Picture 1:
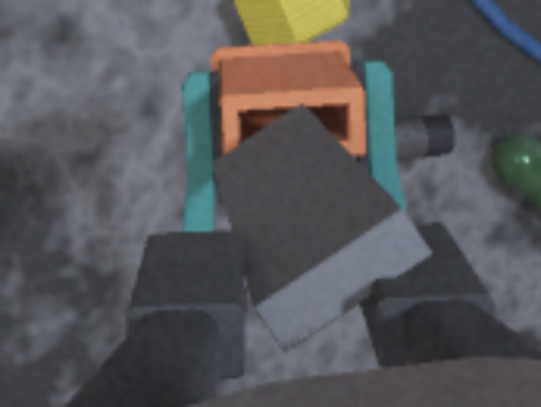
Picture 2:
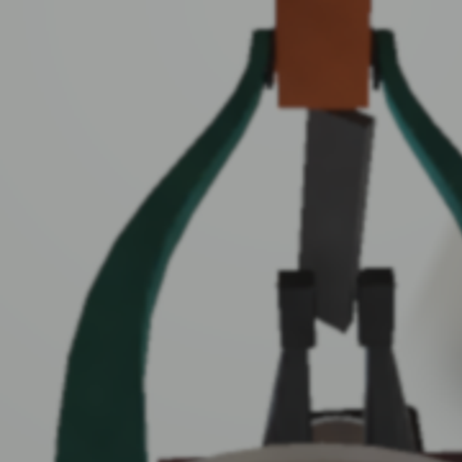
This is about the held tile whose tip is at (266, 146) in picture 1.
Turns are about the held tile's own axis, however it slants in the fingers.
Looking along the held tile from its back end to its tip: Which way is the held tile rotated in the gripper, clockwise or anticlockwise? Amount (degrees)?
Anticlockwise, 31 deg
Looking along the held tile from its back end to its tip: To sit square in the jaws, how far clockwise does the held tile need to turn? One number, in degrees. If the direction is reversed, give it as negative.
31
